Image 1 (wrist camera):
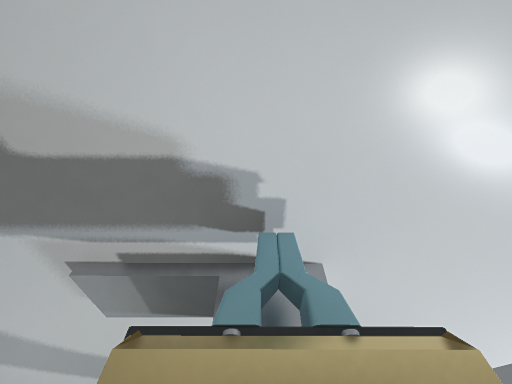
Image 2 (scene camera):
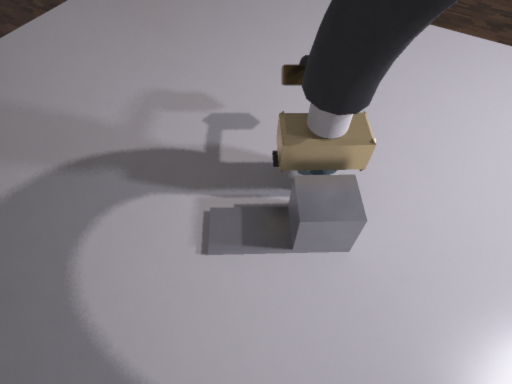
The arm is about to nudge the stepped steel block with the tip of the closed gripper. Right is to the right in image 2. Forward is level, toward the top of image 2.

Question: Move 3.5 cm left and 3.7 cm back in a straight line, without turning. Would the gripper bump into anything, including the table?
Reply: Yes
